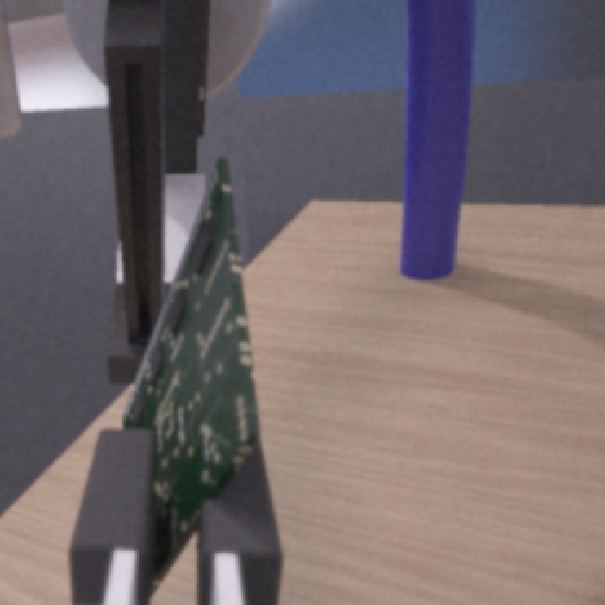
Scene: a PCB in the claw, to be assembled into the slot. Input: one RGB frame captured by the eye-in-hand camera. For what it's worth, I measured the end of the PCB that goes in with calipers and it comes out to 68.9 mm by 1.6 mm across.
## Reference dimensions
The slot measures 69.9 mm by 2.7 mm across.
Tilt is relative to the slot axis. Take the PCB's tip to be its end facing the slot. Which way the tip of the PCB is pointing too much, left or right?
It points too much to the left.
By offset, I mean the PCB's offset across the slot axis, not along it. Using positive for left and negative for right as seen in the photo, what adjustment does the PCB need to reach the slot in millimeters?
+5.6 mm
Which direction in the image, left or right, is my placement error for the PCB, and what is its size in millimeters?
Right, 5.6 mm
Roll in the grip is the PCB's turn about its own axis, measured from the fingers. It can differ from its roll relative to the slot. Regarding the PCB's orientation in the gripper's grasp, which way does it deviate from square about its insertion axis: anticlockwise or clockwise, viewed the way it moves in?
Clockwise
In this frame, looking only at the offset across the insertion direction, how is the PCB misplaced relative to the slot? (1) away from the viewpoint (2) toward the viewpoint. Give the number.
1
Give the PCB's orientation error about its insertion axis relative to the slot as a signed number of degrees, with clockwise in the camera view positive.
16°
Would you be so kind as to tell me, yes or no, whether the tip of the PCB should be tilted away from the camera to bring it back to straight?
No
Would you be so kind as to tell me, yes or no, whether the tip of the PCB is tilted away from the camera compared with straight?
Yes
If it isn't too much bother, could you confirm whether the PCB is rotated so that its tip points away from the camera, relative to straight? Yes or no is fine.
Yes
